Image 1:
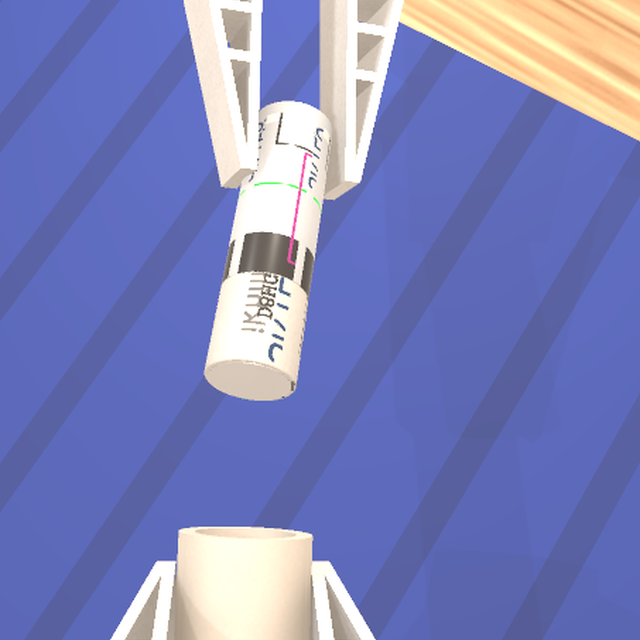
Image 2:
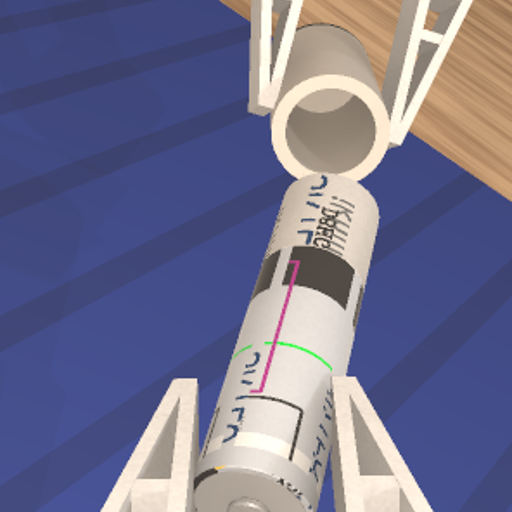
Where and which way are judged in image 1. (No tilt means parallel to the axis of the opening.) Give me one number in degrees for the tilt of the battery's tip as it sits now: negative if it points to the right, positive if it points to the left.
+7°
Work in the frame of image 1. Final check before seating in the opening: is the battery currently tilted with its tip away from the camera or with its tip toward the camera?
It is tilted with its tip 22° toward the camera.
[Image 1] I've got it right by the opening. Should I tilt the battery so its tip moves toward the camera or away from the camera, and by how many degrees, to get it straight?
Tip away from the camera, 22°
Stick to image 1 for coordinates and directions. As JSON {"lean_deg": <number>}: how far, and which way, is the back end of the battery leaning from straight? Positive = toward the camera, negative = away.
{"lean_deg": -22}
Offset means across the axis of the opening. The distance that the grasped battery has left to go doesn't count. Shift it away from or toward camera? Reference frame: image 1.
Toward
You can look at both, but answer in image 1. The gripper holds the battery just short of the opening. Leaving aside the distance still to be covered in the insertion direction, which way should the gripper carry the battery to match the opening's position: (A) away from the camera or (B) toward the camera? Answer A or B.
B
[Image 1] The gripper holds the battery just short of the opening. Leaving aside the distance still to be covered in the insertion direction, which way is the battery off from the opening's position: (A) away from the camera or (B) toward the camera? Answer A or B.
A
